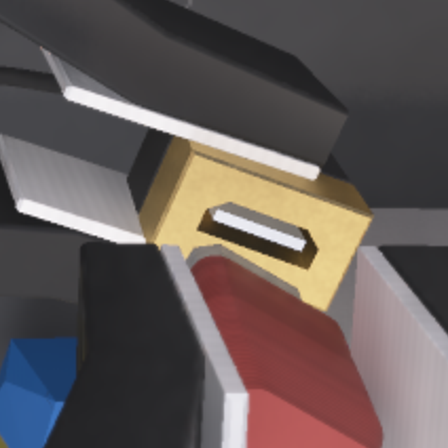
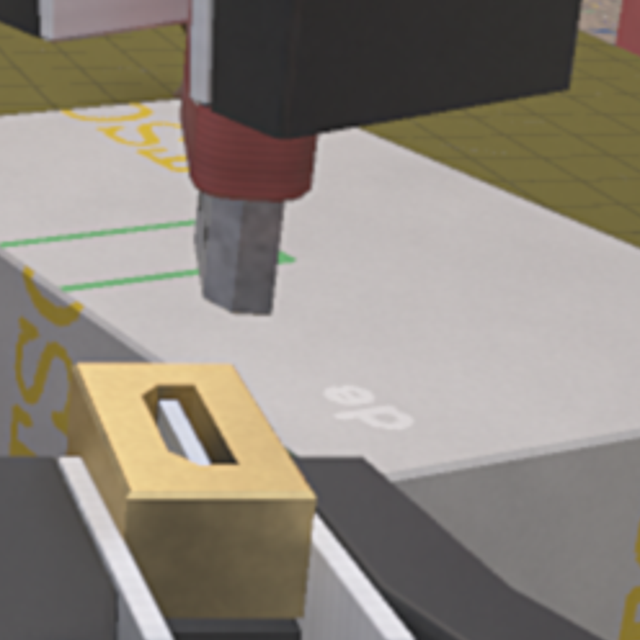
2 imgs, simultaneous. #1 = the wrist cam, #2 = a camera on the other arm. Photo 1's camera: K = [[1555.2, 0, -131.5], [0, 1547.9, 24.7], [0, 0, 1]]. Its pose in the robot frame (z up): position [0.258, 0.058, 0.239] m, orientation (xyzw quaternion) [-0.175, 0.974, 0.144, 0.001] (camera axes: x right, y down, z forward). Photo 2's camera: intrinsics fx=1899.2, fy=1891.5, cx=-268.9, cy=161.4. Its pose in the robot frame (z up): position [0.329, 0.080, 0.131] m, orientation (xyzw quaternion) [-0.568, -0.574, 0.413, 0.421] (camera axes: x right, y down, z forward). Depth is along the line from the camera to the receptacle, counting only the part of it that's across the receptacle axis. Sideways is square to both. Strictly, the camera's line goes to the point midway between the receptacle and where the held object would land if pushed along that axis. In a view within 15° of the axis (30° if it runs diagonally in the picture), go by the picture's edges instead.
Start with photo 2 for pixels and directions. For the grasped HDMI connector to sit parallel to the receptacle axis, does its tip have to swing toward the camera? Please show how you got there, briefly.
If it were straight, the grasped HDMI connector would be seen about 70° from end-on
It's seen about 66° from end-on
Its rear end leans 70 - 66 = 4° toward the camera, so its tip points away from the camera
=> Yes
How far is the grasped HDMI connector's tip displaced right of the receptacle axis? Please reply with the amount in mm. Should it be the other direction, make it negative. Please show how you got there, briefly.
Tip at (229, 273), receptacle at (185, 422)
Gap along the axis ≈ 13.7 mm
Pushed straight in, it lands at (214, 445)
Its miss has a component of 31.7 px right
Scale that way ≈ 13.81 px/mm
Offset = 31.7 / 13.81 = 2.3 mm
=> 2.3
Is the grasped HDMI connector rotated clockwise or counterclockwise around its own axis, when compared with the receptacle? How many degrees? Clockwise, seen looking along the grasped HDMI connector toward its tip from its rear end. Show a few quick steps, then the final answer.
Across its tip, its midline runs from (197, 270) to (261, 275)
Matched to the receptacle, that would run from (198, 273) to (261, 272)
So it's rolled about 9° clockwise
=> 9° clockwise
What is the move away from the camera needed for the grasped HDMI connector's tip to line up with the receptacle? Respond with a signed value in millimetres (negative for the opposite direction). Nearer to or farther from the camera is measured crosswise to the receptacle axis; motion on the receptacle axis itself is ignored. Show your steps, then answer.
Photo 2: tip at (229, 273), receptacle at (185, 422)
Photo 1: tip at (247, 281), receptacle at (260, 233)
Let g be the gap along the axis, d the offset away from photo 2's camera, and s the offset to the right in photo 2
s ≈ 2.3 mm
In photo 2 it looks 11.0 mm out along the axis: 0.91 g + 0.42 d = 11.0
In photo 1 it looks 4.1 mm out along the axis: 0.43 g + 0.8 d + 0.41 s = 4.1
Solving: g = 13.7 mm, d = -3.4 mm
=> 3.4
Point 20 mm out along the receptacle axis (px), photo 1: (298, 308)
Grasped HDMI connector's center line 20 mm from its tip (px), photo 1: (271, 364)
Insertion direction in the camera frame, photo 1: [0.05, -0.27, 0.96]
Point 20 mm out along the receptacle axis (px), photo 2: (204, 172)
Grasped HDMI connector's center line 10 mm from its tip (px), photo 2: (243, 143)
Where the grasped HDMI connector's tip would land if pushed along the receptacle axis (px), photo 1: (225, 231)
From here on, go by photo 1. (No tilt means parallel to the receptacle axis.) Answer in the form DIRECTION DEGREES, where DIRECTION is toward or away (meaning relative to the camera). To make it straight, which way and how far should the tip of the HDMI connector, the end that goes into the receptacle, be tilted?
toward 3
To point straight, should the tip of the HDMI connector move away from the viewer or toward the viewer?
toward
